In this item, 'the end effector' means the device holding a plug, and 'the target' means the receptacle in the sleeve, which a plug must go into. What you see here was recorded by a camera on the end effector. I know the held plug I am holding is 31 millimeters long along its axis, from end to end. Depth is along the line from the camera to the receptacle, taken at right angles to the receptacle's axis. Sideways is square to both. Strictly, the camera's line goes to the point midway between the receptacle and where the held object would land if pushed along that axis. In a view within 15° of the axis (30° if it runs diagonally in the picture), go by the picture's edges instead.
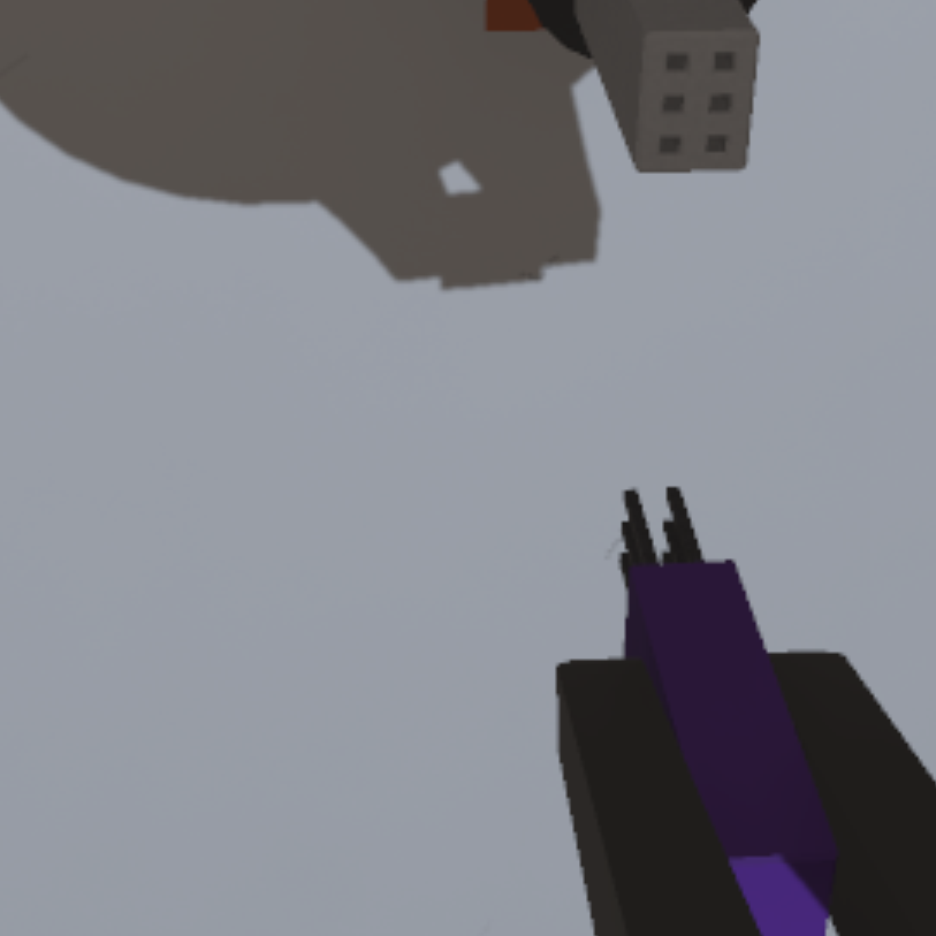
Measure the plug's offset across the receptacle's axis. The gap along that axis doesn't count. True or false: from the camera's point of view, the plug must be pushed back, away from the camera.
False

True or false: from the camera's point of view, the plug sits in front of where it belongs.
False

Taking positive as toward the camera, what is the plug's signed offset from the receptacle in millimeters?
-37 mm

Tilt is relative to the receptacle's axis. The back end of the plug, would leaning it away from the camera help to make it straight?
No

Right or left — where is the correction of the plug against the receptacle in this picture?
Right

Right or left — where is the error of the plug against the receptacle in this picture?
Left
